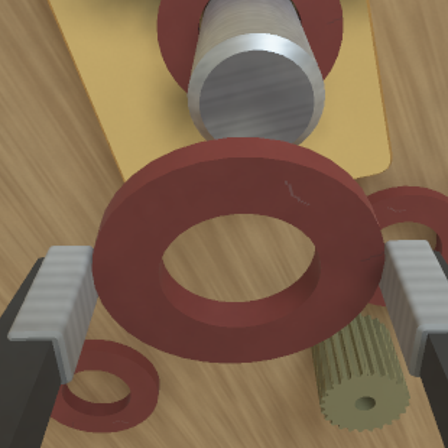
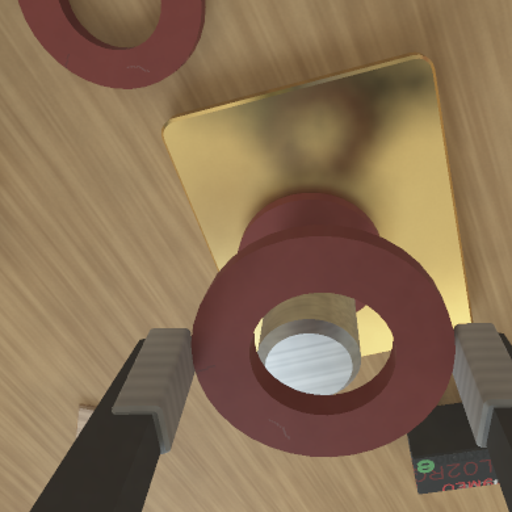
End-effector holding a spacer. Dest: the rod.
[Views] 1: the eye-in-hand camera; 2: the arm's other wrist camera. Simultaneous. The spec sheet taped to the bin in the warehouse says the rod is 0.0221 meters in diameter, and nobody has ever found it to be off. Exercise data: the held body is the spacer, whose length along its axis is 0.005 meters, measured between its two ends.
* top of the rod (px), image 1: [256, 104]
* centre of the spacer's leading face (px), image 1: [239, 250]
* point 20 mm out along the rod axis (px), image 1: [263, 172]
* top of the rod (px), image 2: [308, 367]
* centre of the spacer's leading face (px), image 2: [323, 339]
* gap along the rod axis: 13 mm
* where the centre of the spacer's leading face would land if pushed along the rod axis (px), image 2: [322, 294]
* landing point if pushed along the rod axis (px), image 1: [238, 202]
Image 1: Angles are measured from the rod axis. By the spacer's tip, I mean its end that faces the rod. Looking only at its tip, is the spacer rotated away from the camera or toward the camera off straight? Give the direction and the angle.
Toward the camera, 6°
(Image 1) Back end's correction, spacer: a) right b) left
b
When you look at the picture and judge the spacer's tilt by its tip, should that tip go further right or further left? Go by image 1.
The tip should go further right.
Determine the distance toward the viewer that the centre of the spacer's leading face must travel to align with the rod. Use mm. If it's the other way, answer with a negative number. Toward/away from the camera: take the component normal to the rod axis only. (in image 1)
18
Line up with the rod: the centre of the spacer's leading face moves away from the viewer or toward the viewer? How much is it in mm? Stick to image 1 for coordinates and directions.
18 mm toward
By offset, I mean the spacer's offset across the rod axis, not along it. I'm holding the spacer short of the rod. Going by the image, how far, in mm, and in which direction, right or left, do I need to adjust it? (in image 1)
4 mm, right
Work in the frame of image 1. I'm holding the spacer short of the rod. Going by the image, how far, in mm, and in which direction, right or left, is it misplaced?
4 mm, left
